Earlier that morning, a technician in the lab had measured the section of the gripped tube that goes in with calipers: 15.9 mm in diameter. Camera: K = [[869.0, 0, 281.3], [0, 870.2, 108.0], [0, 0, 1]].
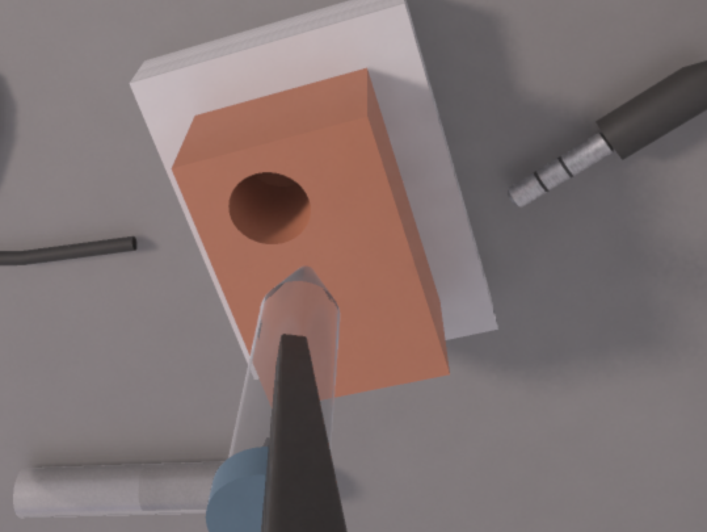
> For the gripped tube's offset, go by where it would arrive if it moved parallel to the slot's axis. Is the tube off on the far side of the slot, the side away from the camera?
Yes
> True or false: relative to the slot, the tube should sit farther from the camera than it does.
False
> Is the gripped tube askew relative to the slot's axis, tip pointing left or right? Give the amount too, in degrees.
Right, 1°
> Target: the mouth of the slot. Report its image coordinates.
(269, 208)
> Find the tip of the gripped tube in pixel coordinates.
(305, 273)
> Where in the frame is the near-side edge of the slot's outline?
(274, 172)
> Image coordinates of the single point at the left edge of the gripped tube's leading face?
(296, 272)
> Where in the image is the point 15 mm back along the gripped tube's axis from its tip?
(299, 317)
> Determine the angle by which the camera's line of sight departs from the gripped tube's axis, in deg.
34°
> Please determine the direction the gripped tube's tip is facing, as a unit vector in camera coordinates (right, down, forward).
[0.11, -0.39, 0.91]
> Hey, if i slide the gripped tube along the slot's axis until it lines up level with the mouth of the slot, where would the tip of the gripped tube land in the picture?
(310, 230)
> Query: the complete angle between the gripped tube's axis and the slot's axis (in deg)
1°
